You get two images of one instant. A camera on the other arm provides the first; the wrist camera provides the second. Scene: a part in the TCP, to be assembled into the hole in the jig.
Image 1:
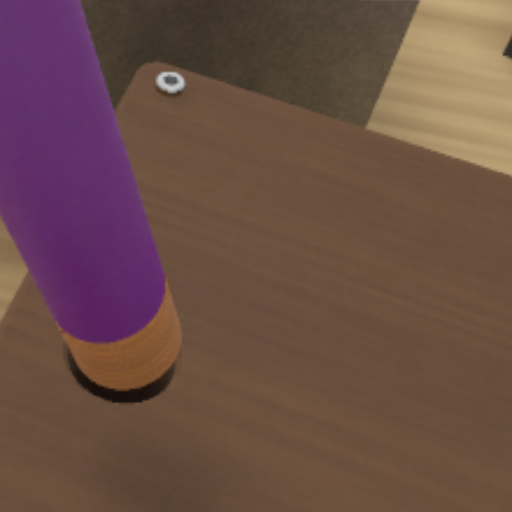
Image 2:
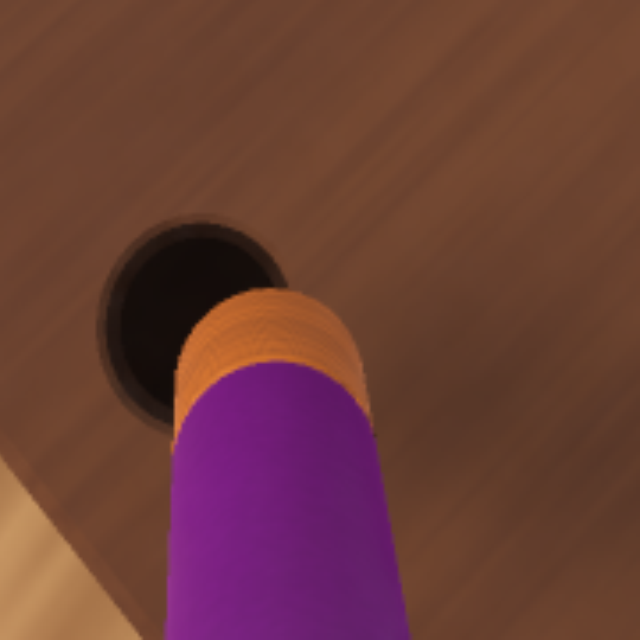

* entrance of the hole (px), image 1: (122,354)
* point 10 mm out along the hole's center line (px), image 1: (134,303)
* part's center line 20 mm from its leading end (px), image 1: (89,250)
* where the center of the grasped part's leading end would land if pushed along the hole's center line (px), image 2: (265,374)
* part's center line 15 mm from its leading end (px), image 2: (276,487)
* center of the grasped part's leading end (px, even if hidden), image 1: (128,342)

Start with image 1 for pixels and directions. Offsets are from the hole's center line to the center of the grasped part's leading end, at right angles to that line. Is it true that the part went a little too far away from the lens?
No

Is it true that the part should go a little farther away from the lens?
Yes

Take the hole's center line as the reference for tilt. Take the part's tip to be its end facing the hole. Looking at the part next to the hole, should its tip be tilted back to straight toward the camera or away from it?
Its tip should be tilted back toward the camera.

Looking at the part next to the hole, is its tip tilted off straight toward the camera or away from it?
Its tip is tilted off away from the camera.
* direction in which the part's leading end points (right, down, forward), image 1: [0.27, 0.44, 0.86]
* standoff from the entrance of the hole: 9.9 mm
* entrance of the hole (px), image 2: (200,324)
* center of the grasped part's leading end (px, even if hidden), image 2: (269,378)

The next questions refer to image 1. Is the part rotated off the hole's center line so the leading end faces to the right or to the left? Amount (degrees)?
16° right

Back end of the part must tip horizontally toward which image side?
Right
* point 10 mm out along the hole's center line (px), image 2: (200,324)
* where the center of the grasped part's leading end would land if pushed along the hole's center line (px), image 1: (115,392)

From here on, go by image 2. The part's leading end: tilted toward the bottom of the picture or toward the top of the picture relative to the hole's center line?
up

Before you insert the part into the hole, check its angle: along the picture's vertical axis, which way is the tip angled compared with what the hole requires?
Up
